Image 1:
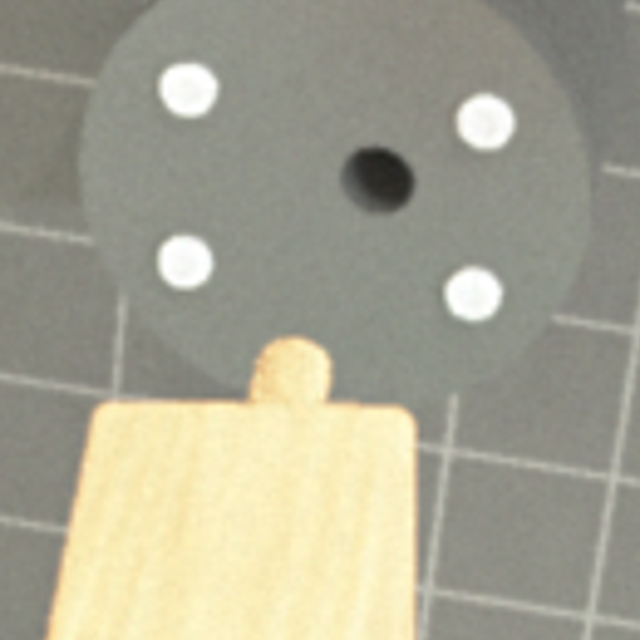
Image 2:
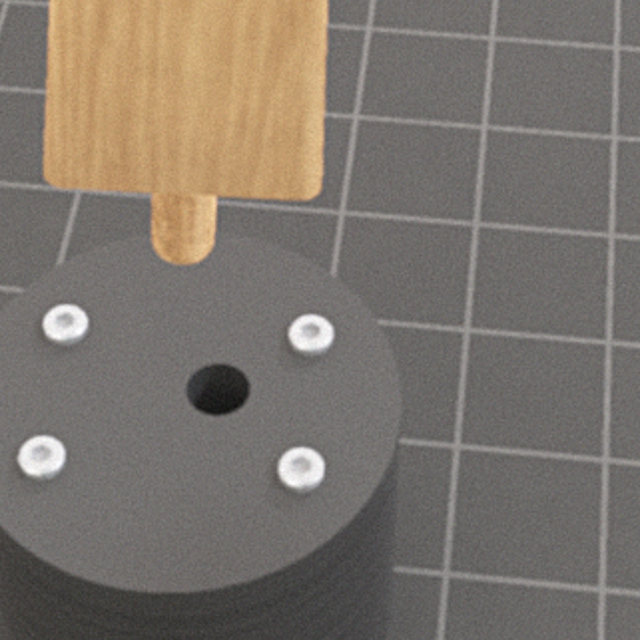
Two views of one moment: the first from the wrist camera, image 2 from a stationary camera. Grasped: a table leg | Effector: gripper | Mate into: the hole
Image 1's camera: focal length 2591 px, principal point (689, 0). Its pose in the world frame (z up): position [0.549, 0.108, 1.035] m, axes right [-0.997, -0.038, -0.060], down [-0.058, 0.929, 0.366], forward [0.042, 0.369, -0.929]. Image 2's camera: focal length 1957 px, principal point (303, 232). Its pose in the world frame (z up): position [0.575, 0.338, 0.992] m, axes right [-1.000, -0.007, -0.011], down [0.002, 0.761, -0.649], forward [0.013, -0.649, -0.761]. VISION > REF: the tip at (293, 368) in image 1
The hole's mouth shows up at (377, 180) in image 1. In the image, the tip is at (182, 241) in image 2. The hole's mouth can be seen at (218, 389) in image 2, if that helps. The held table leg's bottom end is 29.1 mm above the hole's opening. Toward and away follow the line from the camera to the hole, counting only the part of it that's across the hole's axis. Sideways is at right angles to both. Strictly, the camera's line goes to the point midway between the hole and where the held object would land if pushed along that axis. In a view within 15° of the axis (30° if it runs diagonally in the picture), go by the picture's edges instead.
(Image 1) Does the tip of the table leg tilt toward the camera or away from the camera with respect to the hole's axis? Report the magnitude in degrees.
toward, 2°
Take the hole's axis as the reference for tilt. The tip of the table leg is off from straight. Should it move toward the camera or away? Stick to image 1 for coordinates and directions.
away
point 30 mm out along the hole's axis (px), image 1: (314, 338)
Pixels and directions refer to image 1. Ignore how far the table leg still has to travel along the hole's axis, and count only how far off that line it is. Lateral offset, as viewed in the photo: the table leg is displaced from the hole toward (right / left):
Left
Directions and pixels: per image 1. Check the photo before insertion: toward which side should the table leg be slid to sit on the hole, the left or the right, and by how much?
The right, 0.7 mm
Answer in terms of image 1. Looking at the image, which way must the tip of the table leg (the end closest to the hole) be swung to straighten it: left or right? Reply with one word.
right
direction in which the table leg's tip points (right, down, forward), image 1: [-0.02, -0.43, 0.90]
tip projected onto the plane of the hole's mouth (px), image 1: (356, 212)
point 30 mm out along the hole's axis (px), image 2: (204, 208)
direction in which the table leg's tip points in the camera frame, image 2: [-0.07, 0.60, 0.80]
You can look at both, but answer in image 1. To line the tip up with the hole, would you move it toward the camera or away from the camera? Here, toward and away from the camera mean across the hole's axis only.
toward
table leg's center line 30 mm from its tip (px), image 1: (244, 599)
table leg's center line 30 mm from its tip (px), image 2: (190, 30)
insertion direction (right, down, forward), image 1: [0.06, -0.37, 0.93]
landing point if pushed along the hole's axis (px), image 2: (198, 415)
